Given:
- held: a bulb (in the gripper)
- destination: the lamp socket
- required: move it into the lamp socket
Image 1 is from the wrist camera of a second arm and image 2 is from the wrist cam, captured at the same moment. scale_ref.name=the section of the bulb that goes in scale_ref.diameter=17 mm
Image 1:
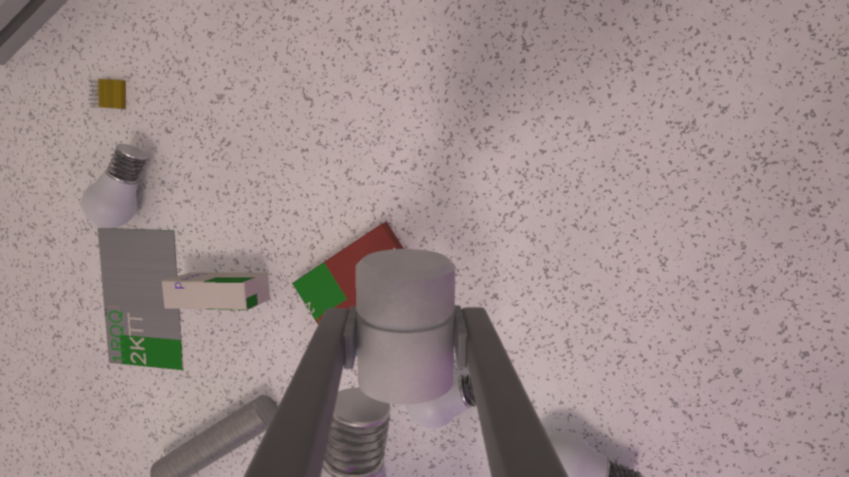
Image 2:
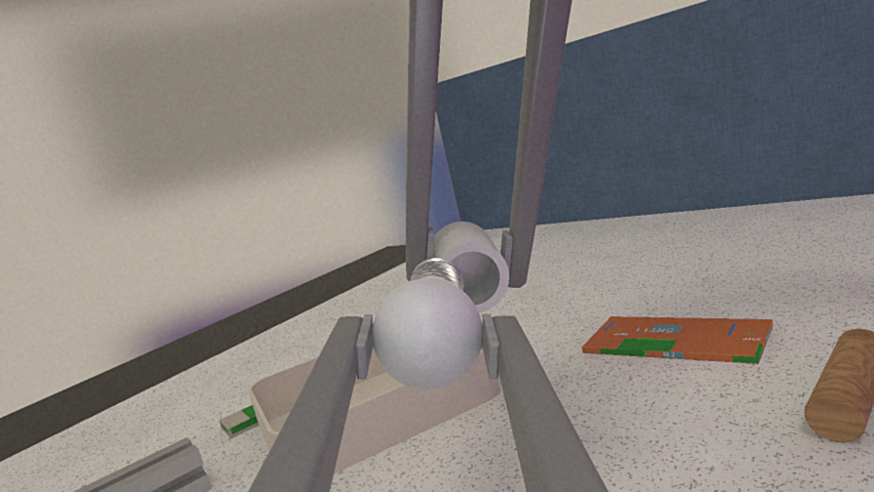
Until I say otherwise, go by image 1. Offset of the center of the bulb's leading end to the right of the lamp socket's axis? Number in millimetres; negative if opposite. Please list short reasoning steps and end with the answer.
Leading end at [359, 404], lamp socket at [405, 380]
Gap along the axis ≈ 6.3 mm
Pushed straight in, it lands at [359, 381]
Its miss has a component of 46.4 px to the left
Scale that way ≈ 3.9 px/mm
Offset = 46.4 / 3.9 = 11.9 mm
Answer: -11.9
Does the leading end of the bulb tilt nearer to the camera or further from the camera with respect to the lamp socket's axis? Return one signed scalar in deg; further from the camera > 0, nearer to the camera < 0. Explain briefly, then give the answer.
Leading end at [359, 404]
20 mm back along its center line: [351, 468]
If it were straight, that would be at [361, 472]
The difference has a component of 3.5 px further from the camera
At about 2.33 px/mm, that's 3.5 / 2.33 = 1.5 mm
Its back end leans asin(1.5 / 20) = 4° that way, so its leading end points nearer to the camera
Answer: -4
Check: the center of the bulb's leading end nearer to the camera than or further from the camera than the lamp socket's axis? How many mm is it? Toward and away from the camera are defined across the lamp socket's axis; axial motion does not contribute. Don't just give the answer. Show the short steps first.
Image 1: leading end at [359, 404], lamp socket at [405, 380]
Image 2: leading end at [437, 282], lamp socket at [471, 278]
Let g be the gap along the axis, d the offset away from image 1's camera, and s the offset to the right in image 1
s ≈ -11.9 mm
In image 1 it looks 5.9 mm out along the axis: 0.89 g - 0.45 d - 0.02 s = 5.9
In image 2 it looks -3.2 mm out along the axis: 0.34 g + 0.83 d + 0.45 s = -3.2
Solving: g = 6.4 mm, d = 0.0 mm
Answer: 0.0 mm
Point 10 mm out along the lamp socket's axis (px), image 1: [405, 415]
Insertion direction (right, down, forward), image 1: [0.01, -0.98, -0.22]
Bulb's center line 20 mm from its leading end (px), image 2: [432, 308]
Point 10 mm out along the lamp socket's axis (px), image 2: [476, 288]
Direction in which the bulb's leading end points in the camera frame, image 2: [0.07, -0.31, 0.95]
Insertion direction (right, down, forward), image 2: [-0.07, -0.25, 0.96]
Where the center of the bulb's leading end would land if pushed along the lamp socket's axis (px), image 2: [435, 275]
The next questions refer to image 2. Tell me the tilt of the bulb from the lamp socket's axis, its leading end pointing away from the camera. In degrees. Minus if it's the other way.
-1
